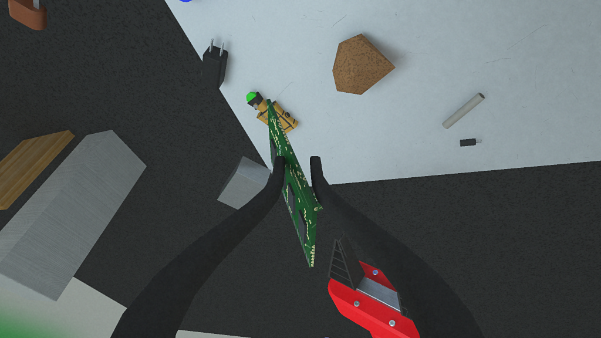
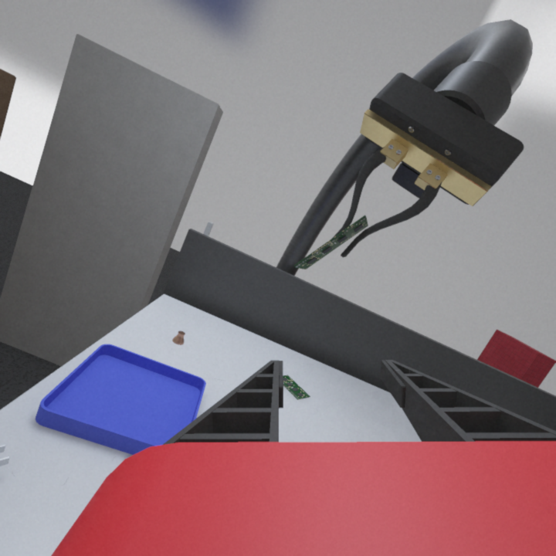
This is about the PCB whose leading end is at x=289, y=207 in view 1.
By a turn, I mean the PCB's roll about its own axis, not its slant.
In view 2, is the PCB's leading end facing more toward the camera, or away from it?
toward
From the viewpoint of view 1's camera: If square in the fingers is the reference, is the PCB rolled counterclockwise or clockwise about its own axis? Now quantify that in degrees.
counterclockwise, 17 degrees
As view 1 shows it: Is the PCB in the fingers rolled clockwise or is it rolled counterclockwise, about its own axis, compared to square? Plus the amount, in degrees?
counterclockwise, 17 degrees
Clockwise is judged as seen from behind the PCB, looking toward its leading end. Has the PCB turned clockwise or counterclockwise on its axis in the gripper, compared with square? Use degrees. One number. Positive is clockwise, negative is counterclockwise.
-17
